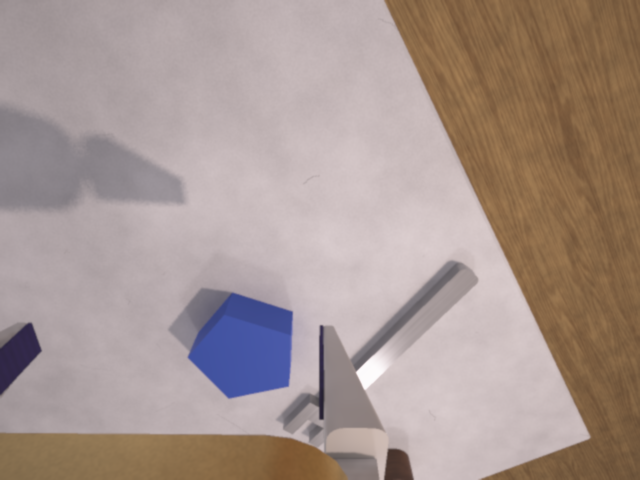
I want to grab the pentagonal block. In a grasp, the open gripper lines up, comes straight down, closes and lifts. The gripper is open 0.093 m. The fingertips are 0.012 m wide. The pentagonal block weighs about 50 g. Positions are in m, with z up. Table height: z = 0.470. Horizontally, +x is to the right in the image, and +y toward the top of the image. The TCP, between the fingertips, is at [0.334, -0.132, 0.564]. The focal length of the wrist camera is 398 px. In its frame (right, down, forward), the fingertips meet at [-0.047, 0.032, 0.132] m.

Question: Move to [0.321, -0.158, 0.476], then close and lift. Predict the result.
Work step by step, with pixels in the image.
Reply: Open fingertips: [128, 272] and [295, 274]
Their height above the table: 0.006 m
Way in: clear.
Between the pads: nothing. They close 0.010 m to the side of it.
Answer: The fingers miss it, and close on air.

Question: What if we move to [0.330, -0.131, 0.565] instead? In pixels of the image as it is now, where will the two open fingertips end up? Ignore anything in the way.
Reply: [19, 337] and [305, 340]

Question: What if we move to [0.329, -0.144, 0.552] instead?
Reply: [53, 341] and [305, 344]

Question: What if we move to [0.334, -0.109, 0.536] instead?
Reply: [66, 237] and [318, 240]
